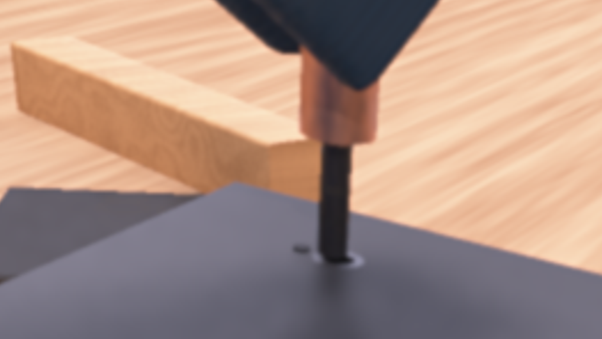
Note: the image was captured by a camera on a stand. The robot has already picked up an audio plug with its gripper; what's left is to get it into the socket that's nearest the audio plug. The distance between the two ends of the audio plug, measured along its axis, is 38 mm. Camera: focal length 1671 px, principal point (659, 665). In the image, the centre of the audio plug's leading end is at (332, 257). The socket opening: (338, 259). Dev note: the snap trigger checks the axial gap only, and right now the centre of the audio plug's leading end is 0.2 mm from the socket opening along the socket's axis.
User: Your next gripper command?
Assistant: Shift the audio plug 0.7 mm right. Then guide it straight in.
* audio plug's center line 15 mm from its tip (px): (338, 124)
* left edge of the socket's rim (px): (321, 257)
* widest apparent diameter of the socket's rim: 33 px
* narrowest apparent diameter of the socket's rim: 11 px
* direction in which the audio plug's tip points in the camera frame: [-0.15, 0.84, 0.52]
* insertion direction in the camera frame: [-0.15, 0.84, 0.52]
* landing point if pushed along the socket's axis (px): (331, 258)
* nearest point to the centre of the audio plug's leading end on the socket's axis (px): (338, 258)
